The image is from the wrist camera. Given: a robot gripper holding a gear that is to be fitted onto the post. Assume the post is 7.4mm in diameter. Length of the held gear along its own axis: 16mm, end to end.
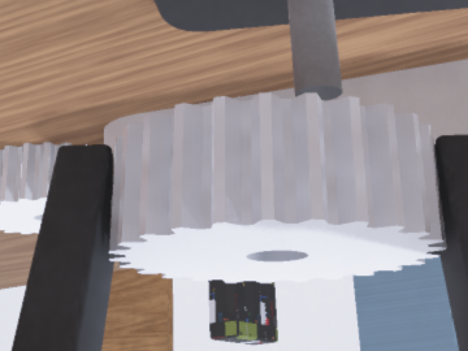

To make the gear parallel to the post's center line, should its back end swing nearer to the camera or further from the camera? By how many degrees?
0°

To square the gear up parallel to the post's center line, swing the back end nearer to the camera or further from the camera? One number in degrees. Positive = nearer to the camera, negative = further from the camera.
0

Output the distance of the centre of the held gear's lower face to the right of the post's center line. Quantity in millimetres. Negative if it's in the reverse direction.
-7.4

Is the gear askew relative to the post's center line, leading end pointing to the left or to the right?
Right
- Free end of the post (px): (318, 93)
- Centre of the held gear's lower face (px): (274, 146)
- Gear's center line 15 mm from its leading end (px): (277, 250)
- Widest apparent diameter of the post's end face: 47 px
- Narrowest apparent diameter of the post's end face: 16 px
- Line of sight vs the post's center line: 70°
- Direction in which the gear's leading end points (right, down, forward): [-0.02, -0.87, 0.49]
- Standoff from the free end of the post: 7.9 mm
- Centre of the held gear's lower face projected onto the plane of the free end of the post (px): (270, 96)
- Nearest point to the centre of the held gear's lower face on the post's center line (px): (323, 144)
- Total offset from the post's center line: 7.4 mm
